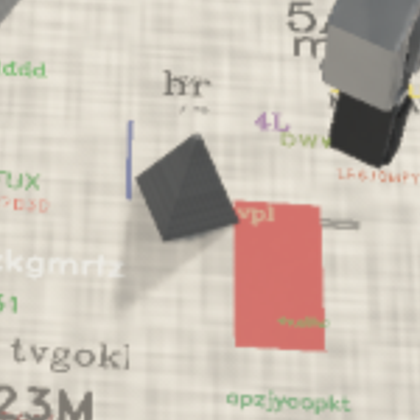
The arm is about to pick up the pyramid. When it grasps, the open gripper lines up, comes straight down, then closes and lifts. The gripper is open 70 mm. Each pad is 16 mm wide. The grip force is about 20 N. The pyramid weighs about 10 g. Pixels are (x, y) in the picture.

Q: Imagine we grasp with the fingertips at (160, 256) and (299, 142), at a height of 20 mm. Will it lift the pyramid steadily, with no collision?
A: No
